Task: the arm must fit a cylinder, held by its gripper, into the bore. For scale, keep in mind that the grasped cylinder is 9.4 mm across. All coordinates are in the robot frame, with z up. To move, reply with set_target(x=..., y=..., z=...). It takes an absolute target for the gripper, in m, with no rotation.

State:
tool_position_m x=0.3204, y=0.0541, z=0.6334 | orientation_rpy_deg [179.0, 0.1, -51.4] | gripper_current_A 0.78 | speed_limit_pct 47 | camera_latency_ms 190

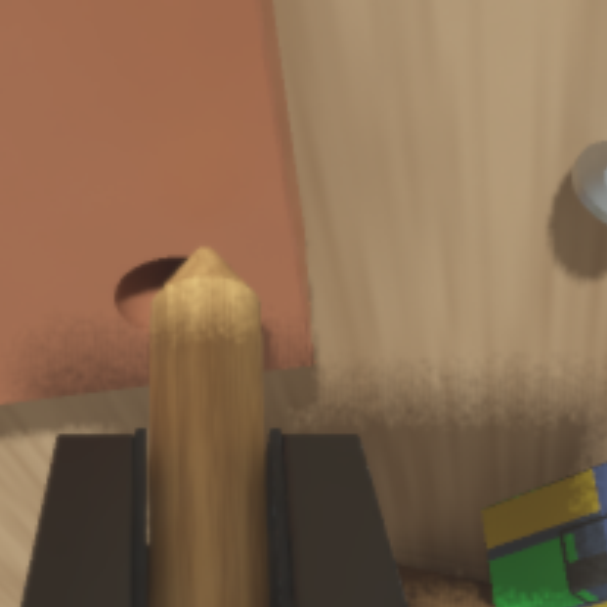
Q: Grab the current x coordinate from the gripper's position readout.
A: 0.3204

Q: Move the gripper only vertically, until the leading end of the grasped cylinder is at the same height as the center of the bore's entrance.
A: set_target(x=0.3204, y=0.0541, z=0.6313)
